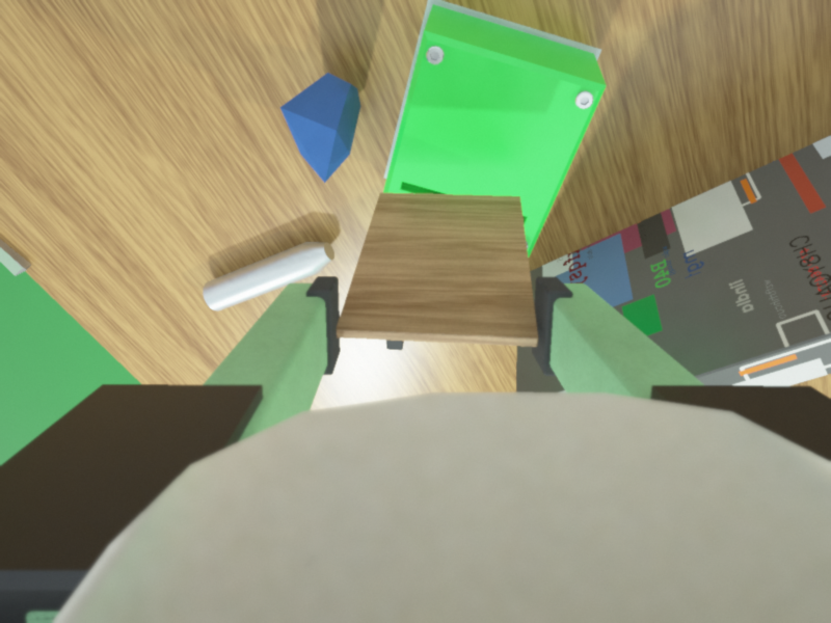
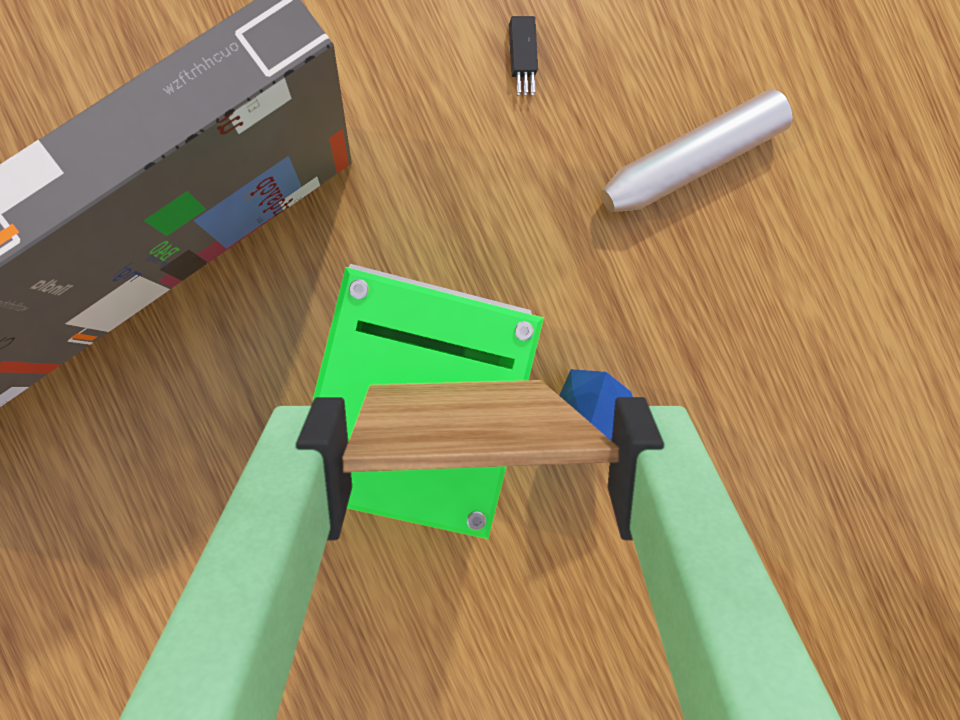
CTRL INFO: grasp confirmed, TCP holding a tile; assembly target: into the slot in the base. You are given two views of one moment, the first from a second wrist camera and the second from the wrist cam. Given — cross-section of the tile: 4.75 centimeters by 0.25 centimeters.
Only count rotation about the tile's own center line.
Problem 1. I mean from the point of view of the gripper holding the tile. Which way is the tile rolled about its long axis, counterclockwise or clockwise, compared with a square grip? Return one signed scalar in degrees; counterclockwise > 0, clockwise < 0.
+0.8
